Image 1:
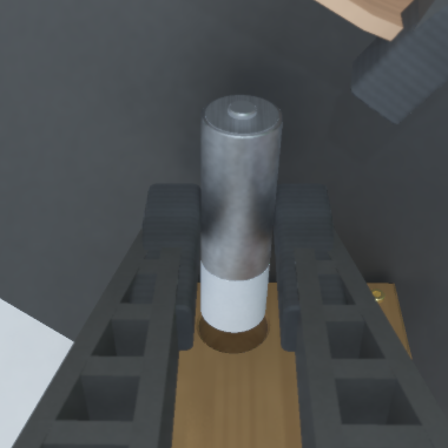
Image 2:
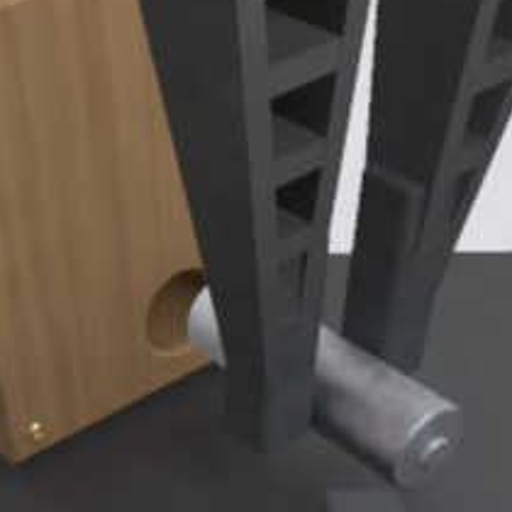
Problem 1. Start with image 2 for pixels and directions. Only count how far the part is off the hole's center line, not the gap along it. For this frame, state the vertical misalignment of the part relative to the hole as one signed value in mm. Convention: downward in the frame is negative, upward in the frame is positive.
+3 mm

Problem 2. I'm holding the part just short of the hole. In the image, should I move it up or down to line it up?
down

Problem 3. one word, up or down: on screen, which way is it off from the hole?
up

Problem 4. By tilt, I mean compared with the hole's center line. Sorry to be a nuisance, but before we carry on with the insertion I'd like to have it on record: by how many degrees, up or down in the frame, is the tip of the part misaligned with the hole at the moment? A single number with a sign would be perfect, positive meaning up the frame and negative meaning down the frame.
+2°

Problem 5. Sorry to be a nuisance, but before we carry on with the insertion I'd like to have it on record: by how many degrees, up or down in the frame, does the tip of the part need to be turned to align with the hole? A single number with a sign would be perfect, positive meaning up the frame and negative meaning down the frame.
-2°

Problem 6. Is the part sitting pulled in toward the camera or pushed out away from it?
Pulled in toward the camera, 3 mm.

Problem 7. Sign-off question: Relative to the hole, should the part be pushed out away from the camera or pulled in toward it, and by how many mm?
Out away from the camera, 3 mm
